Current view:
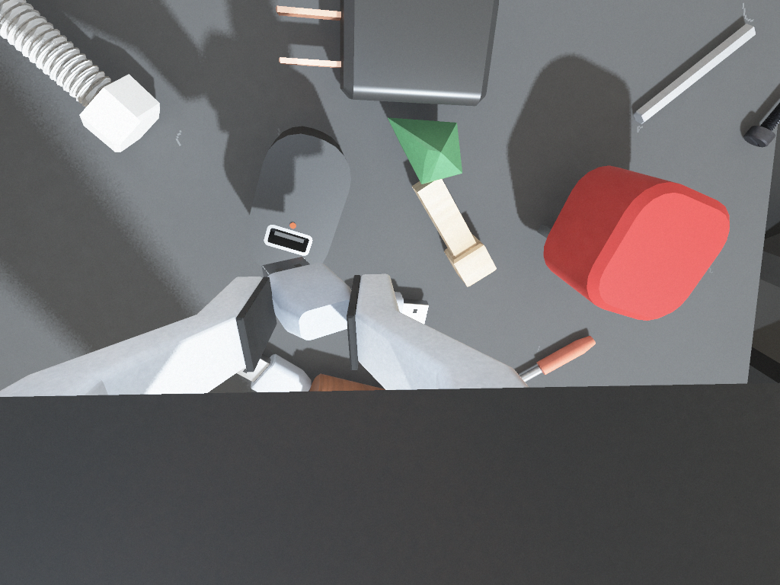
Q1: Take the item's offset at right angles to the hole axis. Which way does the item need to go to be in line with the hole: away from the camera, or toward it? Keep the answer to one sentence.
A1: It needs to go toward the camera.

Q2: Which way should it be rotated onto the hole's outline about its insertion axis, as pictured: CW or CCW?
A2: CW

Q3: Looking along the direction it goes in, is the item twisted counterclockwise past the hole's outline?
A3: Yes.

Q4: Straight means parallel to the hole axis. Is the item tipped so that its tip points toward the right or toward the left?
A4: Its tip points toward the left.

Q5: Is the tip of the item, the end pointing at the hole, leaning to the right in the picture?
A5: No
